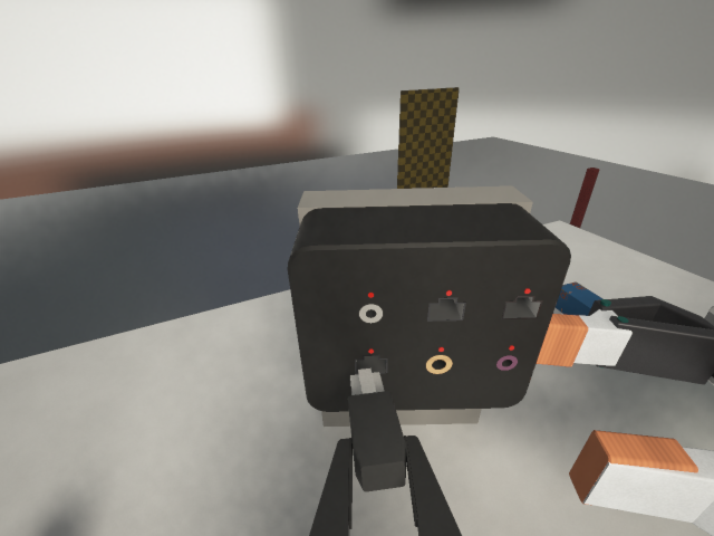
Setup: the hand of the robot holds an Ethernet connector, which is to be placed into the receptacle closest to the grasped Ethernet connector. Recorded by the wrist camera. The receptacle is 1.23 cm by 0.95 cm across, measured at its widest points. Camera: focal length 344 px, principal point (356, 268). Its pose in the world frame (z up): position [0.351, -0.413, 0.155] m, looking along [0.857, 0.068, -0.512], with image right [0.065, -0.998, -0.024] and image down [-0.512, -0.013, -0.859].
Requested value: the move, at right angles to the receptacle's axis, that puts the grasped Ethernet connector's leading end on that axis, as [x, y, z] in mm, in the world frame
[0.2, -2.6, 1.3]
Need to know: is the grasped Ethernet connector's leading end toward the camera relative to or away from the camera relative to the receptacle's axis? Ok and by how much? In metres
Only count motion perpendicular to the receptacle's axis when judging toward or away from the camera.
Away, 0.0013 m
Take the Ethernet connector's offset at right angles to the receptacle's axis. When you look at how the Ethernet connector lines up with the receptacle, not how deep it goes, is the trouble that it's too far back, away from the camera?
Yes
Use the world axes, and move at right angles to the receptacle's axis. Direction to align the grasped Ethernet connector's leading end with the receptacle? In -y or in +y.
-y
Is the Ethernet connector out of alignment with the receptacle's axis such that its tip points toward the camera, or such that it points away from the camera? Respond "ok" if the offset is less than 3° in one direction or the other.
Away
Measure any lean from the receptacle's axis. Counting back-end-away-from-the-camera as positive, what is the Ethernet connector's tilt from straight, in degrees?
-13.1 degrees
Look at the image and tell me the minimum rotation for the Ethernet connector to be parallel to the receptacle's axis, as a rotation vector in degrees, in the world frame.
[1, -13, -5]
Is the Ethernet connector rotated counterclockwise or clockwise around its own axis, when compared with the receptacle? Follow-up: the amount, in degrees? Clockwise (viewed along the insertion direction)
Counterclockwise, 2.1°
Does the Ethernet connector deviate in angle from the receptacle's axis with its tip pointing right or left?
Left
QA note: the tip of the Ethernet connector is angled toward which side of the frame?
Left
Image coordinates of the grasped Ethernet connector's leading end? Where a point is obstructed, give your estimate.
(365, 380)
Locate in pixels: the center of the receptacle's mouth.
(371, 366)
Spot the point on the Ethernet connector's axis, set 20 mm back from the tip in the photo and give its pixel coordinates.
(372, 416)
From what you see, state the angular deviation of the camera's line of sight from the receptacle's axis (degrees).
46.8°
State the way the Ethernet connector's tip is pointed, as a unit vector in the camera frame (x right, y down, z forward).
[-0.09, -0.30, 0.95]
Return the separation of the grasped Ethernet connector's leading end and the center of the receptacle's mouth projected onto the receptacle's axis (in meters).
0.0062 m
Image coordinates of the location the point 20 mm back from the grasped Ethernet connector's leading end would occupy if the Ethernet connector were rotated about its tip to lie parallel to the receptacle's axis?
(366, 426)
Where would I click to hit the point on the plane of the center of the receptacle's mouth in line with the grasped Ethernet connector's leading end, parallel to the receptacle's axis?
(364, 368)
